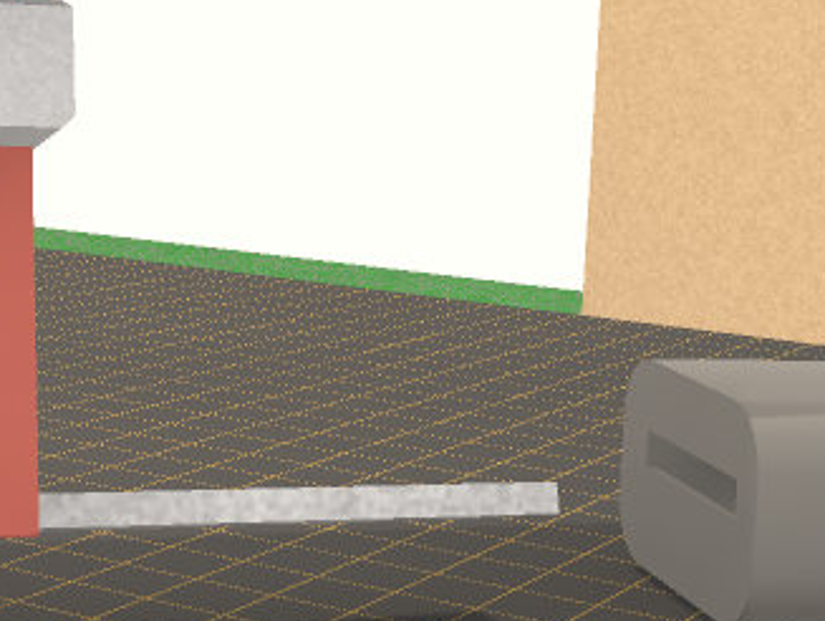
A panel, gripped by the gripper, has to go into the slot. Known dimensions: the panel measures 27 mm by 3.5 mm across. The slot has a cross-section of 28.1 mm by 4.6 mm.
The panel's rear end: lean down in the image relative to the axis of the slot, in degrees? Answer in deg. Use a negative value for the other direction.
1.1
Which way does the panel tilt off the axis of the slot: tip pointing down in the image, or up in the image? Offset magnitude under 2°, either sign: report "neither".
neither
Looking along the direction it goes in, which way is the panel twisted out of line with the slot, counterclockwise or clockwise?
It's twisted 15.4° counterclockwise out of line.
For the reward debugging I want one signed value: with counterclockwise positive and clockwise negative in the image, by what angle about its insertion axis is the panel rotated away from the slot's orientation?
15.4°
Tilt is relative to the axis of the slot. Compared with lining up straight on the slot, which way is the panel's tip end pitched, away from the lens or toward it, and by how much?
Away from the lens, 8.3°
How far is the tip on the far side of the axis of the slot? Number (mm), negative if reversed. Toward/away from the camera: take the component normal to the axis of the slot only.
-6.1
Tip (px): (505, 501)
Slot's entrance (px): (689, 472)
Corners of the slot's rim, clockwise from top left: (648, 429), (737, 479), (734, 518), (646, 465)
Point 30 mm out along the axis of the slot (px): (453, 472)
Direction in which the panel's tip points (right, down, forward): [0.94, 0.02, 0.34]
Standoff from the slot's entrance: 25.5 mm
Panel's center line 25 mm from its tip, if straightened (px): (297, 502)
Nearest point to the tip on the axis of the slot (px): (489, 472)
